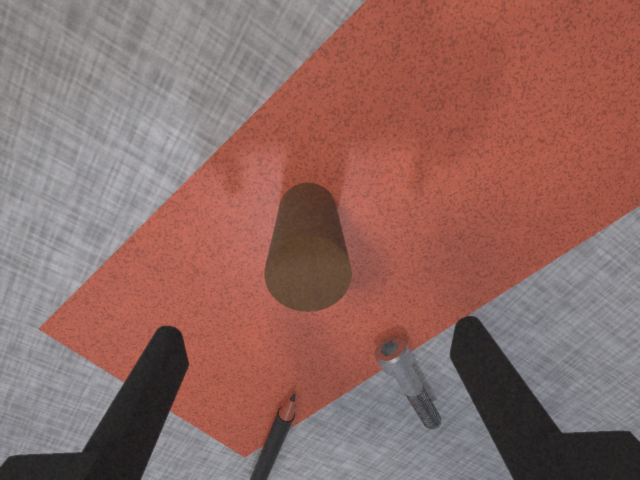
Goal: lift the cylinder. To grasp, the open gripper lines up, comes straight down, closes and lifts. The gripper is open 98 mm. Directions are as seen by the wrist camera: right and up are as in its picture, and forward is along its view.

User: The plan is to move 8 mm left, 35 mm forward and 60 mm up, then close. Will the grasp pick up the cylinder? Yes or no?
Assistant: No
